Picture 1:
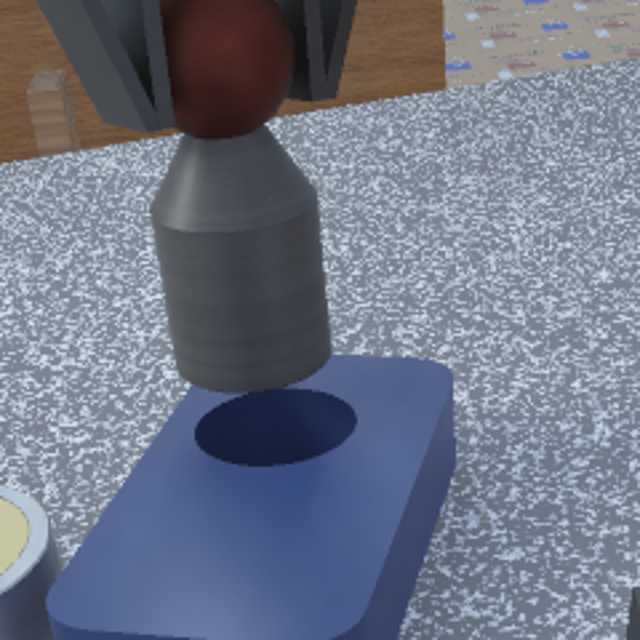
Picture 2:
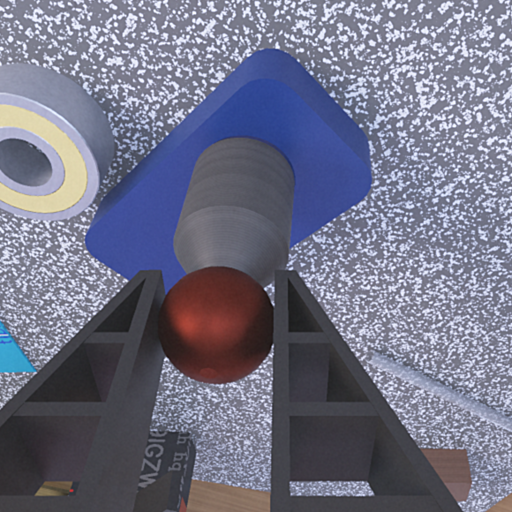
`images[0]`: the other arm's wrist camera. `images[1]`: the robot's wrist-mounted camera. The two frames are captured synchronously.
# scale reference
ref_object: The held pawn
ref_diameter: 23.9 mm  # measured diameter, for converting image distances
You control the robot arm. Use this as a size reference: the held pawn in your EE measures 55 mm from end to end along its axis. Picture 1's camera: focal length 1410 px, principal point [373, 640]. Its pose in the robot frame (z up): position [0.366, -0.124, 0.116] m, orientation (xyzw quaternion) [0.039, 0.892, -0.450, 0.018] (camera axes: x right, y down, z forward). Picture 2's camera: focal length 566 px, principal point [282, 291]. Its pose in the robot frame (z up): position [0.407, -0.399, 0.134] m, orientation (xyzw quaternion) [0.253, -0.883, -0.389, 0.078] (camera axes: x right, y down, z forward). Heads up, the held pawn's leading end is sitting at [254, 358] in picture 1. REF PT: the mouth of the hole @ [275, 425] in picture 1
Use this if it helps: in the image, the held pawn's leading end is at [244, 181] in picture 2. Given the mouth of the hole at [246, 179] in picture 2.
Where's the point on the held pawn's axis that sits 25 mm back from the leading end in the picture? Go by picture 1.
[233, 196]

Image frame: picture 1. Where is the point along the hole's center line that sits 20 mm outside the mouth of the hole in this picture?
[260, 302]

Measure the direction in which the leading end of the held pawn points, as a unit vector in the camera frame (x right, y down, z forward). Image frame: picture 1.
[0.07, 0.80, 0.60]

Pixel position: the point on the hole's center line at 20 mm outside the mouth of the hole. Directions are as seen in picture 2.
[237, 230]

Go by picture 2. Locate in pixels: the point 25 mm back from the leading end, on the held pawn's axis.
[230, 253]

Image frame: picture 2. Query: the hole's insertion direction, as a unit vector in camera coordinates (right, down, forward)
[0.06, -0.73, 0.69]

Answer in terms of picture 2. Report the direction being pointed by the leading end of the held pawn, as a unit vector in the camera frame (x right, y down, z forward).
[0.06, -0.73, 0.68]

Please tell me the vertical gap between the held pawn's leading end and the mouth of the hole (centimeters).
0.89

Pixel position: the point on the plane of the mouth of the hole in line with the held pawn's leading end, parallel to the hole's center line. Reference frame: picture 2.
[248, 159]

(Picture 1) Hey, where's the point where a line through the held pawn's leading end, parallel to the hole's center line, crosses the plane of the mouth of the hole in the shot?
[261, 411]

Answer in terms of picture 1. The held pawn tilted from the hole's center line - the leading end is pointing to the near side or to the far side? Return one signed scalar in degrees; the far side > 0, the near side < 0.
0

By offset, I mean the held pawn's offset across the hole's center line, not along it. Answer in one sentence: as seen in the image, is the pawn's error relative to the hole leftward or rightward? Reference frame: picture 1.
Its error is leftward.

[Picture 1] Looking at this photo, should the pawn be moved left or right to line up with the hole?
It should be moved right.

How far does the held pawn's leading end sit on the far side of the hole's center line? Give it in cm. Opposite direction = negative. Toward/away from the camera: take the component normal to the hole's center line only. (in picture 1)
0.54

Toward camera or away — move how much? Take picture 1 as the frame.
5.4 mm toward the camera.
